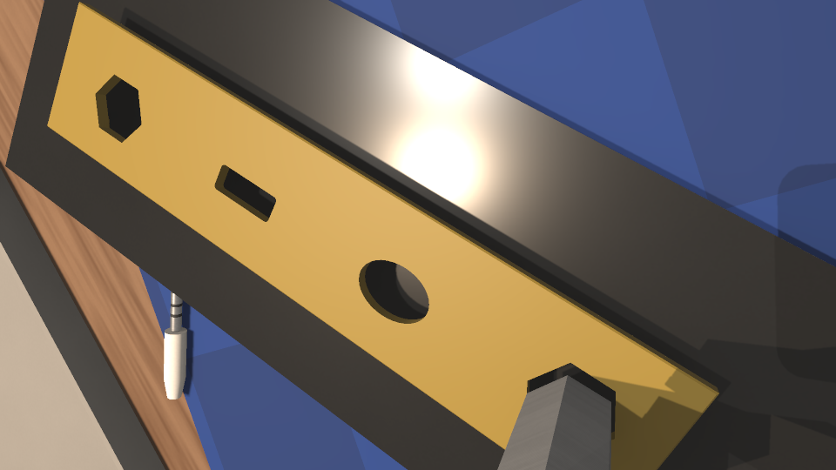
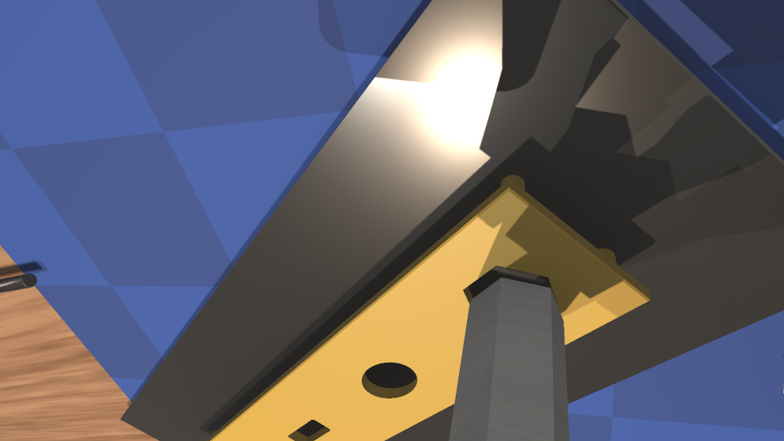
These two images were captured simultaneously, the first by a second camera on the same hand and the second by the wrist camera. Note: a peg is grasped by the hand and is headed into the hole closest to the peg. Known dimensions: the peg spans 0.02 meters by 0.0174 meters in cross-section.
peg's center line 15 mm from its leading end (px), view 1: (561, 455)
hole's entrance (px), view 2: (511, 301)
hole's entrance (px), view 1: (569, 409)
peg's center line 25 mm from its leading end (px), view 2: (511, 411)
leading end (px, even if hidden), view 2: (516, 308)
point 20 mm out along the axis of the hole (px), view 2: (506, 378)
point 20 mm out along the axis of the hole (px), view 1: (560, 458)
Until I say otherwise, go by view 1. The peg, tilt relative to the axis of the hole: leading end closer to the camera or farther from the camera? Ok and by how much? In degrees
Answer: 0°
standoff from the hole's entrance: 0.002 m
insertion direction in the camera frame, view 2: [0.23, -0.59, 0.77]
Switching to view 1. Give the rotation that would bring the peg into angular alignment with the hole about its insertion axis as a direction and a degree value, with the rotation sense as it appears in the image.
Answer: clockwise 2 deg
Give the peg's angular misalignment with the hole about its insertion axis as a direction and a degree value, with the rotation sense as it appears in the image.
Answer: anticlockwise 2 deg
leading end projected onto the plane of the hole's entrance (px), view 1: (569, 414)
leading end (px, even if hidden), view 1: (568, 418)
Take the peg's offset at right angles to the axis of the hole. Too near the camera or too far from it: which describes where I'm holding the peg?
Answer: Too far from it.
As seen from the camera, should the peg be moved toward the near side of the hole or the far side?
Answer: near
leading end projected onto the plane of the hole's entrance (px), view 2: (516, 303)
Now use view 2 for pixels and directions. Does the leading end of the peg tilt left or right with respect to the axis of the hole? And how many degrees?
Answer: 0°
